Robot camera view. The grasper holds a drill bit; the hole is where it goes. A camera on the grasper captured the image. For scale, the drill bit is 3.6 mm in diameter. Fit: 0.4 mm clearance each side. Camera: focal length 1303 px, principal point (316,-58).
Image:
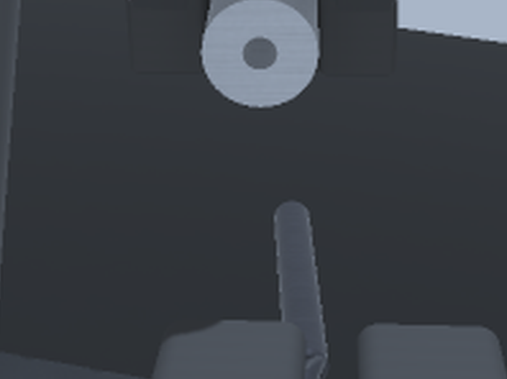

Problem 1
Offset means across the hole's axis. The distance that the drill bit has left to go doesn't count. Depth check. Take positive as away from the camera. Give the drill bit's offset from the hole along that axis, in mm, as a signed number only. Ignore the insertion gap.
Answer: +5.4
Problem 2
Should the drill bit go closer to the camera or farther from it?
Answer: Closer
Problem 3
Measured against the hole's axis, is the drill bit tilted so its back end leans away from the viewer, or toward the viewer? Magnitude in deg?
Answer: Toward, 4 deg
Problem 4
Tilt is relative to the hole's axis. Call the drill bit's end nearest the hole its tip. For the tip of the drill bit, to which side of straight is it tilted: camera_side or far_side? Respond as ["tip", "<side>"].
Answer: ["tip", "far_side"]
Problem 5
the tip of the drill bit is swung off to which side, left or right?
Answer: left
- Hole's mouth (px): (259,53)
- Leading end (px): (291,215)
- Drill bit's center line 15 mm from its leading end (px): (298,287)
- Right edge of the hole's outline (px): (277,54)
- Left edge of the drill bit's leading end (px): (274,215)
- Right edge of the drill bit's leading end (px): (308,216)
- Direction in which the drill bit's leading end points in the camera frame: [-0.06, -0.24, 0.97]
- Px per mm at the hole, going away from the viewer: 7.5
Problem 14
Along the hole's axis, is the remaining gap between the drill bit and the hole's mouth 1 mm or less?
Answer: No
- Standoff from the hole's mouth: 30.0 mm
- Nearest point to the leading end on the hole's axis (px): (248,166)
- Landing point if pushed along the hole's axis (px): (295,95)
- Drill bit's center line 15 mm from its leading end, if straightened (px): (289,297)
